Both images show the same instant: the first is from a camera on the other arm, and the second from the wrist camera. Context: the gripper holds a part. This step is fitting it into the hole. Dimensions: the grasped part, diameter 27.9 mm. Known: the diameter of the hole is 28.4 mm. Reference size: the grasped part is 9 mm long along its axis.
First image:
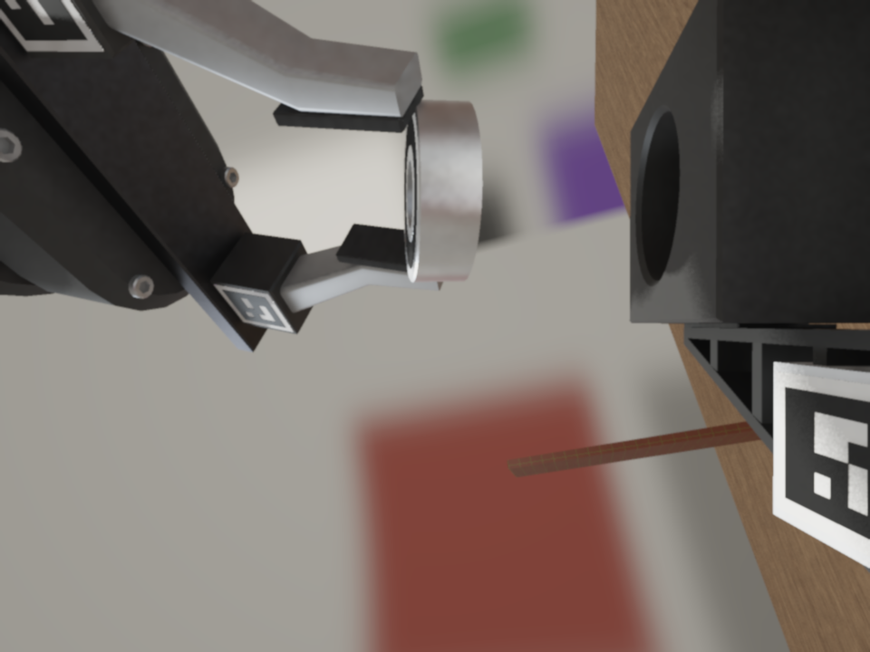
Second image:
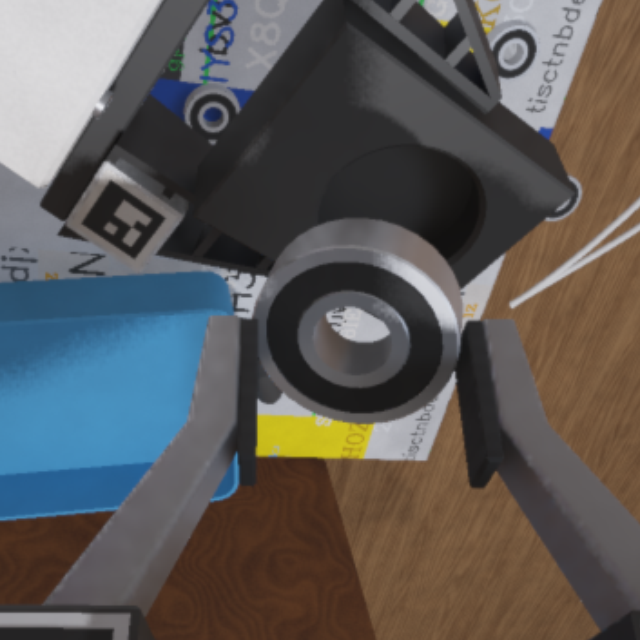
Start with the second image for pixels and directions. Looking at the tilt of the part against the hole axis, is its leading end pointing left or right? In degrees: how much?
Right, 11 degrees
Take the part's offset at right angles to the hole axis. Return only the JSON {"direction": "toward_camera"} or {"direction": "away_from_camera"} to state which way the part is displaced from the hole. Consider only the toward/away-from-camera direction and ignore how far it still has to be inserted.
{"direction": "toward_camera"}
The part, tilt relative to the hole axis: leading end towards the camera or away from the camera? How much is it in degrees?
Away, 15 degrees
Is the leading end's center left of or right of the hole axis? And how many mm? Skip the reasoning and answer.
Left, 7.7 mm
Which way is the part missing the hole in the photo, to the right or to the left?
It's missing it to the left.
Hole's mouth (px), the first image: [653, 199]
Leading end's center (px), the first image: [462, 195]
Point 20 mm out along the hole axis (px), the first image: [536, 204]
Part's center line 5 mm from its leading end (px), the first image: [431, 195]
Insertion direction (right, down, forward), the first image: [0.98, 0.01, -0.20]
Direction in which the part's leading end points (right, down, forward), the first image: [0.99, -0.02, 0.13]
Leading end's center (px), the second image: [361, 310]
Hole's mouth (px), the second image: [398, 220]
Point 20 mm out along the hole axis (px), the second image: [412, 297]
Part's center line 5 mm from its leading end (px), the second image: [356, 328]
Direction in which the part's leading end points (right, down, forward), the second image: [0.24, -0.56, 0.79]
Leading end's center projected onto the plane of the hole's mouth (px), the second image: [346, 180]
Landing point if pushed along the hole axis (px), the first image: [675, 185]
